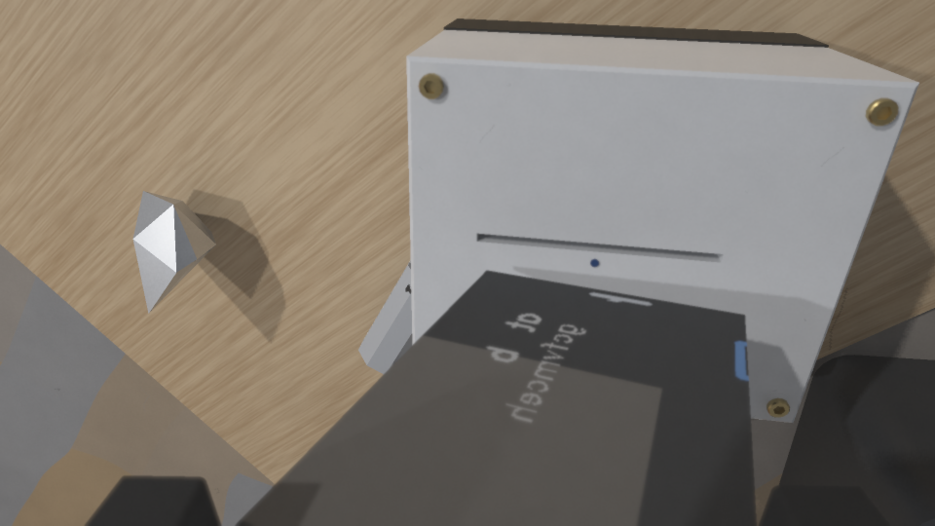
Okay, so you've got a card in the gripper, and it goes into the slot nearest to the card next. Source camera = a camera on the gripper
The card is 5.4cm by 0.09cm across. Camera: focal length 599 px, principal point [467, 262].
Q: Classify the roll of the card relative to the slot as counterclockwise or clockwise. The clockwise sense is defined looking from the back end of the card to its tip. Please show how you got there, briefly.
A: Across its tip, its midline runs from [492, 272] to [737, 315]
Matched to the slot, that would run from [492, 268] to [736, 319]
So it's rolled about 2° counterclockwise
Final answer: counterclockwise
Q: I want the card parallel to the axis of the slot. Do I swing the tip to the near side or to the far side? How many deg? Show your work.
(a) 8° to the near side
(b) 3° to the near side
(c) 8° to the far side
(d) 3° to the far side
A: Tip at [606, 292]
50 mm back along its center line: [543, 430]
If it were straight, that would be at [628, 474]
The difference has a component of 38.7 px to the near side
At about 5.4 px/mm, that's 38.7 / 5.4 = 7.2 mm
Its back end leans asin(7.2 / 50) = 8° that way, so its tip points to the far side
Final answer: a
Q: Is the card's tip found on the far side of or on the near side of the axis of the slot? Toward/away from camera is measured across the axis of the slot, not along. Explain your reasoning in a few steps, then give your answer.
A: Tip at [606, 292], slot at [596, 247]
Gap along the axis ≈ 13.1 mm
Pushed straight in, it lands at [602, 263]
Its miss has a component of 16.6 px to the far side
Scale that way ≈ 3.88 px/mm
Offset = 16.6 / 3.88 = 4.3 mm
Final answer: far side
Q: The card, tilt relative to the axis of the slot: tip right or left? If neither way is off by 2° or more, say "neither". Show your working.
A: Tip at [606, 292]
50 mm back along its center line: [543, 430]
If it were straight, that would be at [628, 474]
The difference has a component of 79.2 px left
At about 7.28 px/mm, that's 79.2 / 7.28 = 10.9 mm
Its back end leans asin(10.9 / 50) = 13° that way, so its tip points right
Final answer: right
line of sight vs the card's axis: 25°
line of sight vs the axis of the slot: 26°
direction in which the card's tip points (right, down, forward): [0.38, -0.34, 0.86]
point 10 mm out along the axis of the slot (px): [598, 268]
